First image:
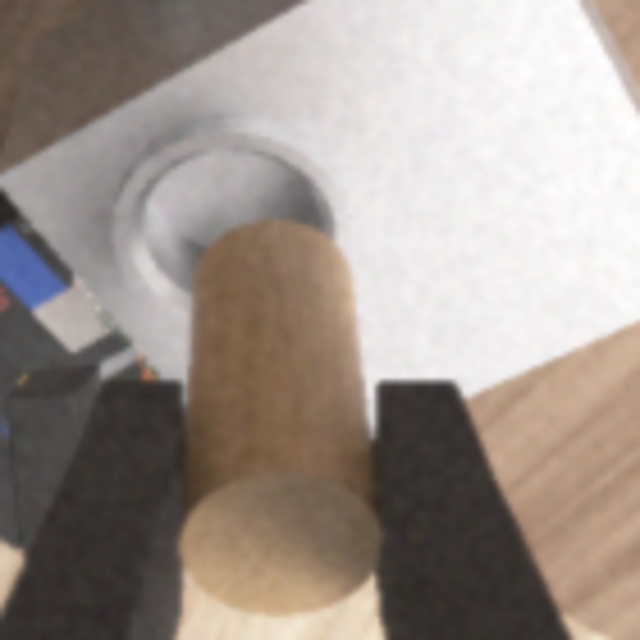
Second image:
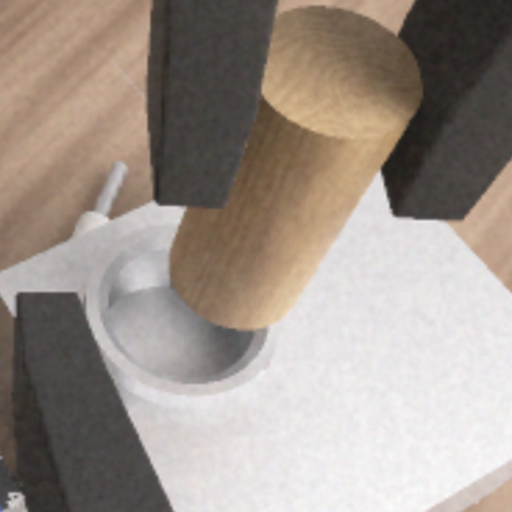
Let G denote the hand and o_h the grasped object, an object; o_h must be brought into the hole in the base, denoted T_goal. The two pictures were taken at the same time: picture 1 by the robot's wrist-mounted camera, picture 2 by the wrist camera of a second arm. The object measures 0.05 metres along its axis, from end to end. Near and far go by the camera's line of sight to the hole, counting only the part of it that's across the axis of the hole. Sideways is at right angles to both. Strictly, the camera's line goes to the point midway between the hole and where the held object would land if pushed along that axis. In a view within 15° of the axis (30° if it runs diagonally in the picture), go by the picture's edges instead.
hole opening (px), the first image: (232, 237)
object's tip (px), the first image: (273, 288)
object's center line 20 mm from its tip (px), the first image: (276, 379)
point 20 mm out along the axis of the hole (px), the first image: (228, 321)
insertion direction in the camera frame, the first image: [0.00, -0.61, 0.80]
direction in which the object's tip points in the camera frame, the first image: [-0.02, -0.60, 0.80]
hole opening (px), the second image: (183, 306)
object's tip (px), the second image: (234, 270)
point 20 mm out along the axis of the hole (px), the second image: (208, 245)
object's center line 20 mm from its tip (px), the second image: (269, 201)
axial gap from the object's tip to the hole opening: 12.7 mm
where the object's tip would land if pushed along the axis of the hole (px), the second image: (217, 307)
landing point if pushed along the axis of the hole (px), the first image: (273, 237)
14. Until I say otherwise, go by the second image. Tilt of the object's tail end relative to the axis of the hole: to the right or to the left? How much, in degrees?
1° right
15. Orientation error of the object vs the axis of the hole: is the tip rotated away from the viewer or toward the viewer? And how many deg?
1° toward
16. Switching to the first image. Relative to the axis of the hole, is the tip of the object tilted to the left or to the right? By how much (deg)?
1° left
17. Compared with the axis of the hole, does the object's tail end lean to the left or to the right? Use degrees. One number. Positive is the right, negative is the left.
1
